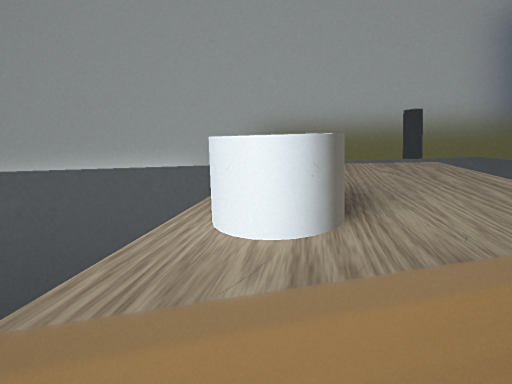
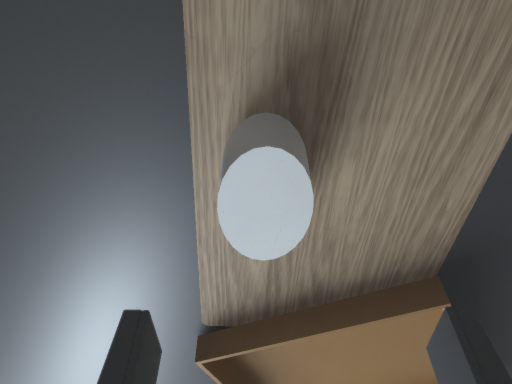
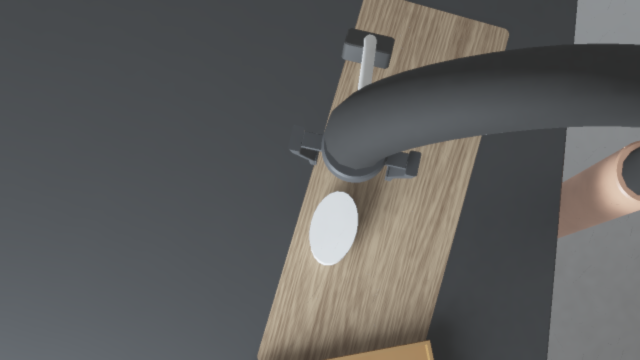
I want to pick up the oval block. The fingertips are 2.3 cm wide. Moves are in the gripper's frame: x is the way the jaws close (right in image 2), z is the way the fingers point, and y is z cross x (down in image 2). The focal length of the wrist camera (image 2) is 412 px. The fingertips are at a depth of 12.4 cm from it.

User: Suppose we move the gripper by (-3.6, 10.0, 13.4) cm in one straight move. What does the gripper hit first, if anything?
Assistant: The oval block

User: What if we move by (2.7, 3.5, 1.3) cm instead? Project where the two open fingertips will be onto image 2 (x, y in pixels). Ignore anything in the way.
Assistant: (249, 348) and (471, 345)

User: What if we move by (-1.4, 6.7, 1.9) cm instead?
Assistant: (157, 374) and (347, 372)

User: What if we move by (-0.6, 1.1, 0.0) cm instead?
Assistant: (143, 349) and (405, 346)

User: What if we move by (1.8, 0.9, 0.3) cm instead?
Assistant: (218, 336) and (481, 333)

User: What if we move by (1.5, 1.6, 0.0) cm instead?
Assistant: (210, 356) and (467, 353)

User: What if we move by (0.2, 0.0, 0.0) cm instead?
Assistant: (161, 330) and (439, 327)

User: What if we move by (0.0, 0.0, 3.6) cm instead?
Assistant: (174, 243) and (402, 239)

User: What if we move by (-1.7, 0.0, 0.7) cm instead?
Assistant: (107, 311) and (373, 308)
